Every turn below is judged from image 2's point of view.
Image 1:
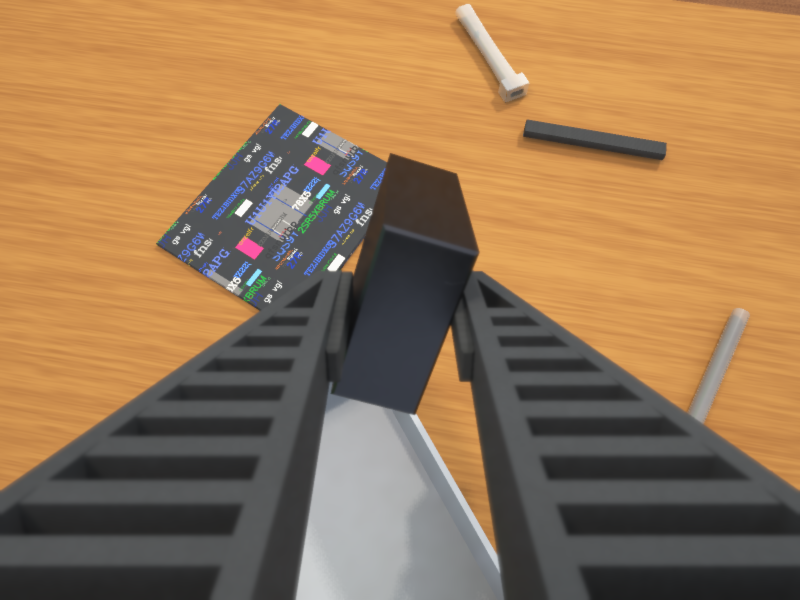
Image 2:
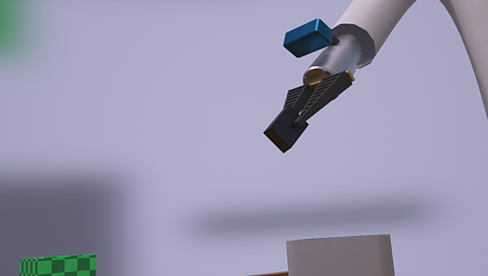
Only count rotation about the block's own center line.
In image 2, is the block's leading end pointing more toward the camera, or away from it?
toward
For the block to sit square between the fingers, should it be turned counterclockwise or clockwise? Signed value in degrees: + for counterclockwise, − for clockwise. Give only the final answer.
-17
